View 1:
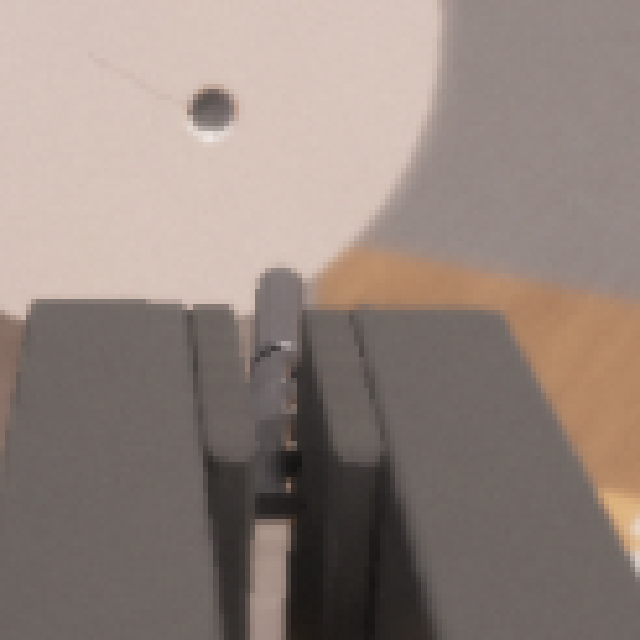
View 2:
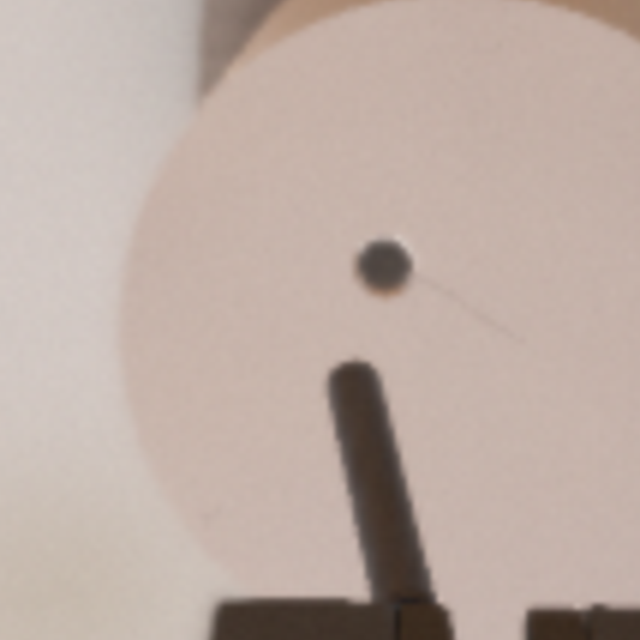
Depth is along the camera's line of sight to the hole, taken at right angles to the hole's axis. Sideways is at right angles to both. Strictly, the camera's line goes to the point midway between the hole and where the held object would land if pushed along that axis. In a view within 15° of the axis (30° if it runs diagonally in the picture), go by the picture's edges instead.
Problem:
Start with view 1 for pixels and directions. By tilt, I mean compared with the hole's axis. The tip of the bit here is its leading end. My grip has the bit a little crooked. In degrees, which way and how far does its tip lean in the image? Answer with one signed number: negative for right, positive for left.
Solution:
-5°

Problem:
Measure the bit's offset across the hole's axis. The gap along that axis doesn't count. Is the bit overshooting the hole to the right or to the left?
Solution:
left

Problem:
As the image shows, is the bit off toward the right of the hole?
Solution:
No

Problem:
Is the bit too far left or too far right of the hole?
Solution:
left

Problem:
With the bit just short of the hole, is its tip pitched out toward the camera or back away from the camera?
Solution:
Back away from the camera

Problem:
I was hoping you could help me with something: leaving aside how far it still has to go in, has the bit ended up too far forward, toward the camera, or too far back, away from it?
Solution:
back
